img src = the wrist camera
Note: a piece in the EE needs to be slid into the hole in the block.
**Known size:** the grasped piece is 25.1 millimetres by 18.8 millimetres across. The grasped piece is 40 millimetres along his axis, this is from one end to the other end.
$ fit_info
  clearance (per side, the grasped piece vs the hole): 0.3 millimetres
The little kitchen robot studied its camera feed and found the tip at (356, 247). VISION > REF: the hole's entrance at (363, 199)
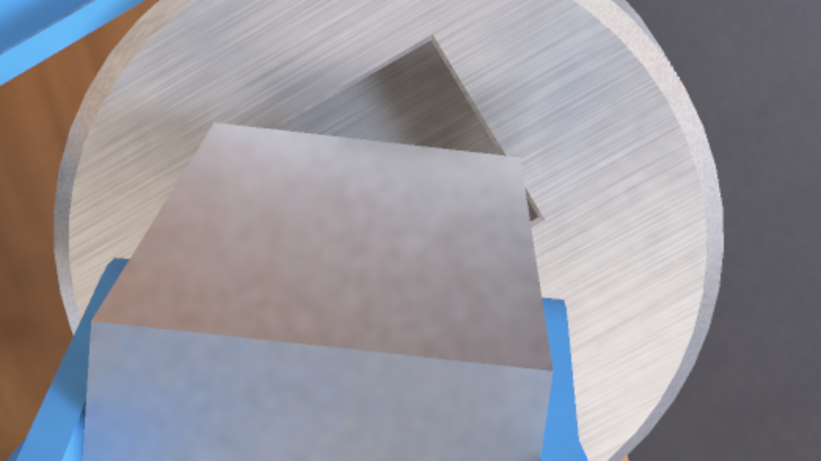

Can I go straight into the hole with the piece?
Not yet. Twist the piece 37° counterclockwise, as seen from its back end. Then slide it straight in.
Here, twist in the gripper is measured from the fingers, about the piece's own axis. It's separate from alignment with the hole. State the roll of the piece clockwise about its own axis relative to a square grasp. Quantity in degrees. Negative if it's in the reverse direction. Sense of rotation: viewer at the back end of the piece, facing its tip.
1
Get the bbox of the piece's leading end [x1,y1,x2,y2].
[196, 122, 520, 367]
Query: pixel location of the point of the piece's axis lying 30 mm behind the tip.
(323, 417)
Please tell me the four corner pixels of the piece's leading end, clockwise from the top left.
(214, 122), (520, 157), (491, 367), (196, 335)
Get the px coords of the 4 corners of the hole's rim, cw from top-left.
(187, 180), (430, 41), (538, 218), (300, 349)
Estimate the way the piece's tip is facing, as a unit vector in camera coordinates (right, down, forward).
[-0.01, -0.23, 0.97]
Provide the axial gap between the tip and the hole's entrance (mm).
11.4 mm
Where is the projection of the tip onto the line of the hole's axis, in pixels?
(354, 245)
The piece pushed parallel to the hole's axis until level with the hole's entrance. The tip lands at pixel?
(365, 202)
